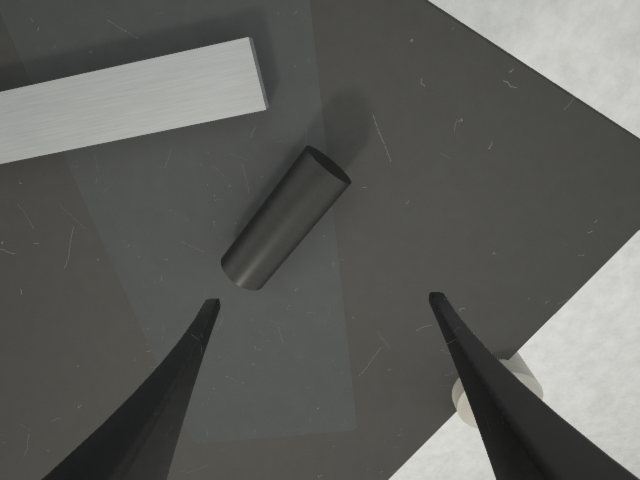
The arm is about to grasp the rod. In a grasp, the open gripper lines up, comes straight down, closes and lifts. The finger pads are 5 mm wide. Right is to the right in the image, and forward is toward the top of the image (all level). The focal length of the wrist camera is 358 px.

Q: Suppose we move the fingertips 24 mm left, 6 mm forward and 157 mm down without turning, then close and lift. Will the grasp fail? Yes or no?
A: Yes

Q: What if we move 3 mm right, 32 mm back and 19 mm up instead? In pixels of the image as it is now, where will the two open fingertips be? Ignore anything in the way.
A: (226, 411) and (439, 406)

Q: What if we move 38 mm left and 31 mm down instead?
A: (149, 258) and (320, 253)
